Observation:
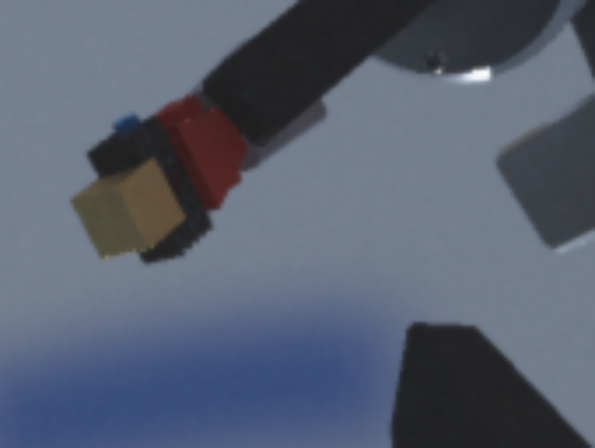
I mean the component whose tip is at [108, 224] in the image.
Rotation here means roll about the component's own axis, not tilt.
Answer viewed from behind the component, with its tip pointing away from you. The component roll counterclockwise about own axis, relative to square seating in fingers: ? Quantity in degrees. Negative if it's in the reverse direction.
19

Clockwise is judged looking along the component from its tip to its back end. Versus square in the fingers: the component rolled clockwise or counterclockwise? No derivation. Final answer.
Clockwise

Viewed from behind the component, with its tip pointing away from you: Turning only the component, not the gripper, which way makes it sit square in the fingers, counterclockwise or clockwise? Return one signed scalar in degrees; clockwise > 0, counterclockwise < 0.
19

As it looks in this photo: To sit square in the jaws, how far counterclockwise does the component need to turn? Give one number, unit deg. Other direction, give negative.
19
